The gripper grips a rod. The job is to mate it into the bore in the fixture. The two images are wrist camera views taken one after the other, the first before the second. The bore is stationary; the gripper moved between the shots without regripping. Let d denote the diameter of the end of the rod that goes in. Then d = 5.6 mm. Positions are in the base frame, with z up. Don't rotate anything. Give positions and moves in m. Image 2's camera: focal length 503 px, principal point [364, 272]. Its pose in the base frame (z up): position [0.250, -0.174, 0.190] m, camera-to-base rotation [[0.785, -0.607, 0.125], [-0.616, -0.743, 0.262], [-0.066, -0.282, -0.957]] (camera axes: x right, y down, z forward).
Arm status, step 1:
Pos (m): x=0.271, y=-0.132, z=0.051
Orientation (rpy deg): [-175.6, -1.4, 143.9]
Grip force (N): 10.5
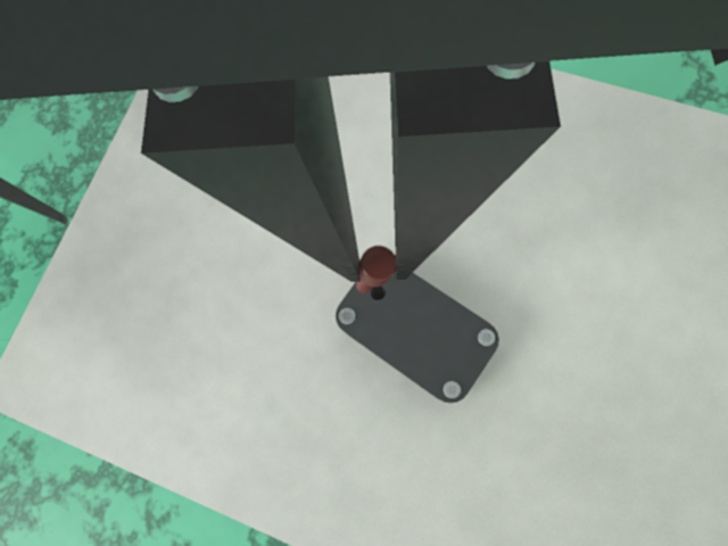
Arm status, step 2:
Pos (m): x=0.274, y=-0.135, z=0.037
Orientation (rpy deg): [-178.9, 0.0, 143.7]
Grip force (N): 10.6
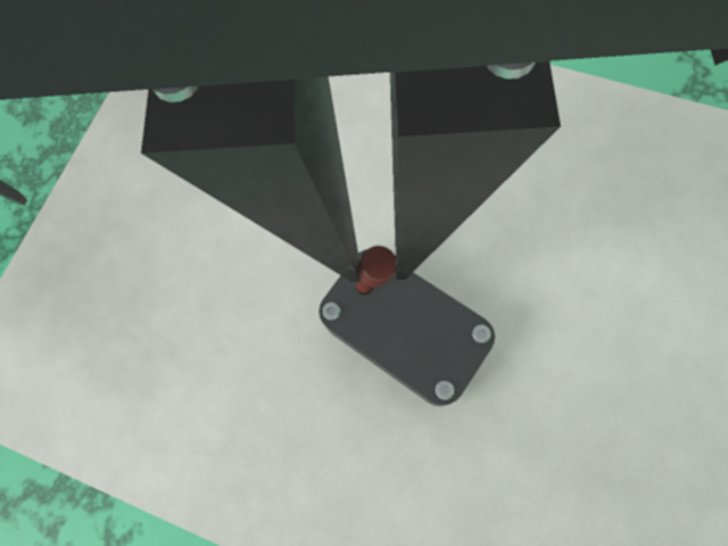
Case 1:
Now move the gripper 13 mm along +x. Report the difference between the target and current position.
x=0.013, y=0.000, z=0.000
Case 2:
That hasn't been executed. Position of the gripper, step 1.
x=0.271, y=-0.132, z=0.051
